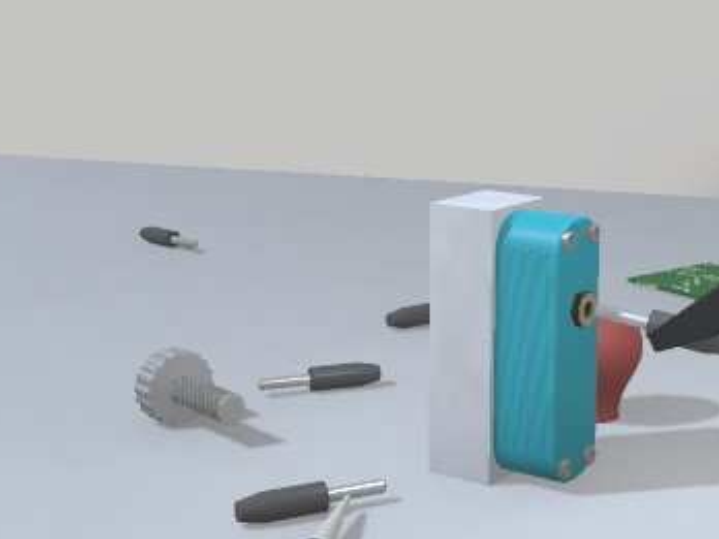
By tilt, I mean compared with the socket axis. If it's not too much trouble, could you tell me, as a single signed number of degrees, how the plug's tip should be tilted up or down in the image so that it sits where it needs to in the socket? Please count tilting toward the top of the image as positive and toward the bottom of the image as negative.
-5°
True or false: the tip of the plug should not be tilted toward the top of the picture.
True
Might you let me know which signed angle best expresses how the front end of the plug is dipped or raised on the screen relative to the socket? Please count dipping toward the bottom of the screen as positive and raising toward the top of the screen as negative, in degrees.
-5°
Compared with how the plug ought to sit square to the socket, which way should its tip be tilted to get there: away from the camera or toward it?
Away from the camera
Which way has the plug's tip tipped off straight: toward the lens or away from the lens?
Toward the lens, by 7°.
